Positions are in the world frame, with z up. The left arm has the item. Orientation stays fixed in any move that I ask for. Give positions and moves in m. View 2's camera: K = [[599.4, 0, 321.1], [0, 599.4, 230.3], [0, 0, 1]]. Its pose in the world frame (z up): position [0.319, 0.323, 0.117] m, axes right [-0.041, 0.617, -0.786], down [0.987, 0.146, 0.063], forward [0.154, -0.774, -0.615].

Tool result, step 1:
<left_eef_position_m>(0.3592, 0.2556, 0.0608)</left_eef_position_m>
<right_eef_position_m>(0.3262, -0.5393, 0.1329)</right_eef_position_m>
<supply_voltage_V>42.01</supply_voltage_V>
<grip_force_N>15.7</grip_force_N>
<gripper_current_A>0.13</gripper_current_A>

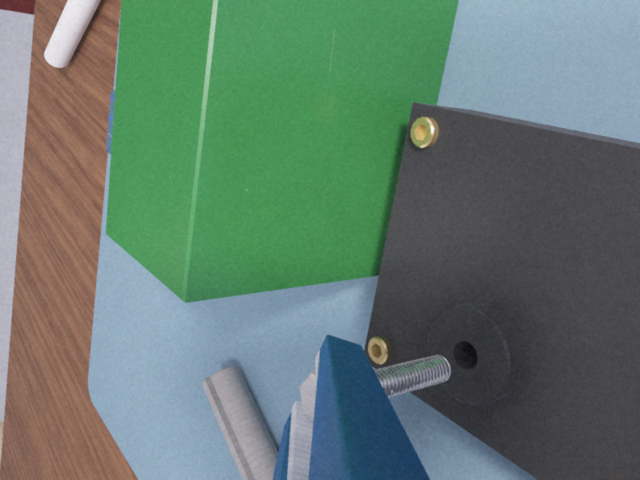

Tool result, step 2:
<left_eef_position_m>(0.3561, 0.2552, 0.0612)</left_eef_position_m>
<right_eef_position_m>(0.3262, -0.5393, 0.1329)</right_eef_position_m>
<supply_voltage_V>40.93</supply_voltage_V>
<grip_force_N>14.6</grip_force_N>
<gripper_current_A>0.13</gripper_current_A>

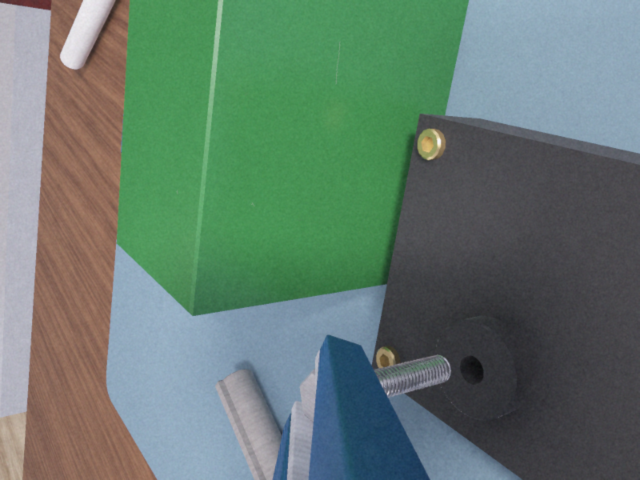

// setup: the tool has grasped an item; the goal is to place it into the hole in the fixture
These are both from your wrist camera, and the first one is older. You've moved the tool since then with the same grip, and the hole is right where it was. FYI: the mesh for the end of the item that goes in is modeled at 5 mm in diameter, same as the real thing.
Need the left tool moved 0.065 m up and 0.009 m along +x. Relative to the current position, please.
(0.0090, 0.0000, 0.0650)
